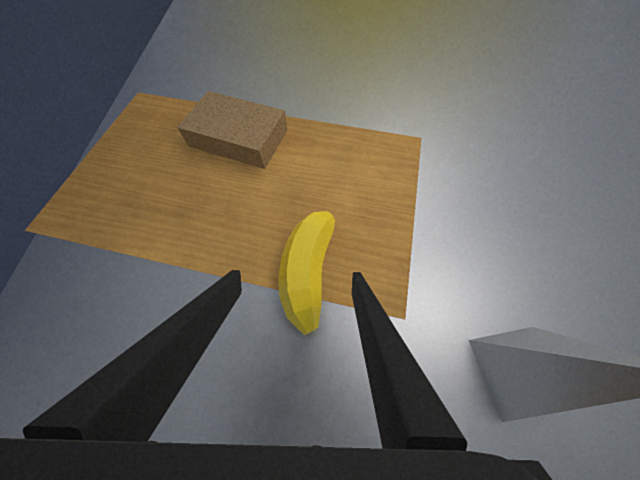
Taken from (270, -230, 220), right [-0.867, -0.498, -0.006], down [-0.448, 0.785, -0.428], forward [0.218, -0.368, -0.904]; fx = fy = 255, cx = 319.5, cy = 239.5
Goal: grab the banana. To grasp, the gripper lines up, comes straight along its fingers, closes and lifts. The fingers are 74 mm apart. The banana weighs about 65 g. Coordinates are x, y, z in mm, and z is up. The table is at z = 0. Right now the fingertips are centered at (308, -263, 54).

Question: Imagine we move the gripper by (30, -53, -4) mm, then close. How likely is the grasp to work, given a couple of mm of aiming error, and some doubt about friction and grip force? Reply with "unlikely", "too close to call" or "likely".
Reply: unlikely

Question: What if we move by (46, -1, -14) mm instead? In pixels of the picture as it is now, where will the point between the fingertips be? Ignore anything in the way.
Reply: (247, 257)

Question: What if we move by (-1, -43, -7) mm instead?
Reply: (328, 236)

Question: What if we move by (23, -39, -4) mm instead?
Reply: (298, 225)

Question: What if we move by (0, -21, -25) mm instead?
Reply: (313, 268)

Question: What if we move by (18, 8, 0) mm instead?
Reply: (267, 279)

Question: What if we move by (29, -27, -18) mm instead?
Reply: (285, 242)

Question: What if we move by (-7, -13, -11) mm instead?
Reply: (316, 276)
